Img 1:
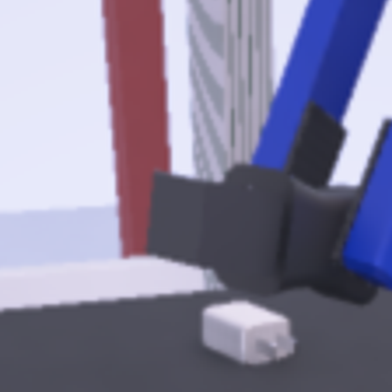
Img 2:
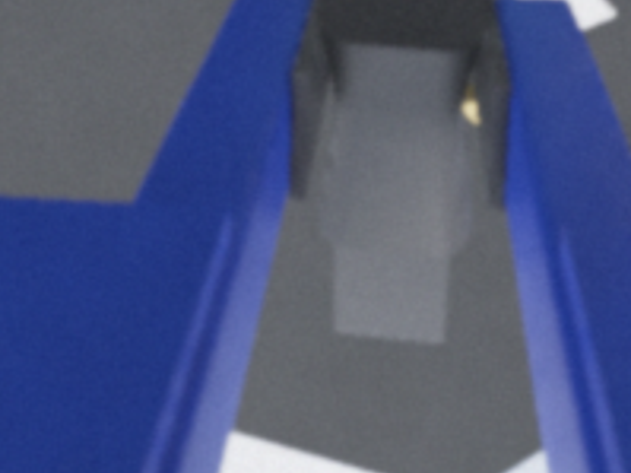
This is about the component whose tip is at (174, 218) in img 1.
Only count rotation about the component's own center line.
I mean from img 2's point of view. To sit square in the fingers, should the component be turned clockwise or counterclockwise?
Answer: counterclockwise
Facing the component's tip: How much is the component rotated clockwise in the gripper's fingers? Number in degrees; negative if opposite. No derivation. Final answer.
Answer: -3
